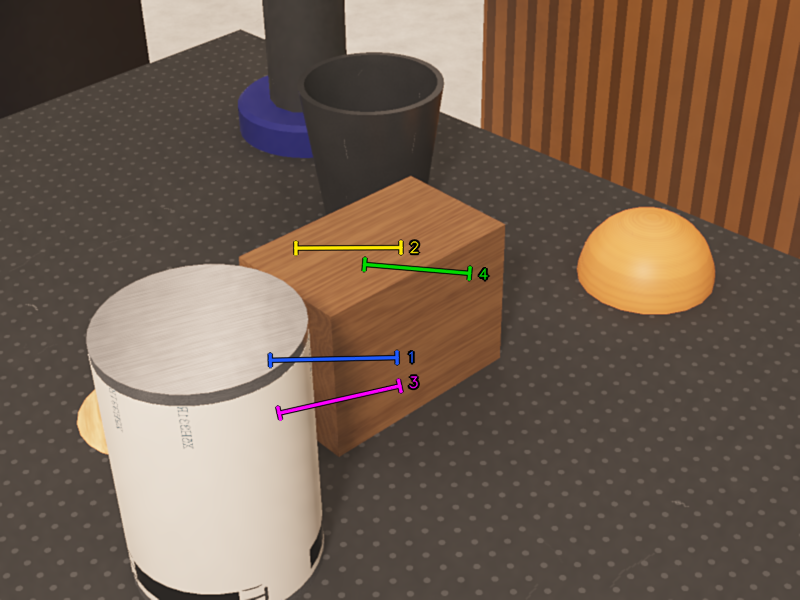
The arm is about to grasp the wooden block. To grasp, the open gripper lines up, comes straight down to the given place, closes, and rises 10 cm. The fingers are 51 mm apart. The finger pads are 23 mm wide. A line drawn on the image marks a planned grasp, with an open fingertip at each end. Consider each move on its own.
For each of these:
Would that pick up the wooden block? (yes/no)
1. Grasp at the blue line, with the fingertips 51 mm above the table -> no
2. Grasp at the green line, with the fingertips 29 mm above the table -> no
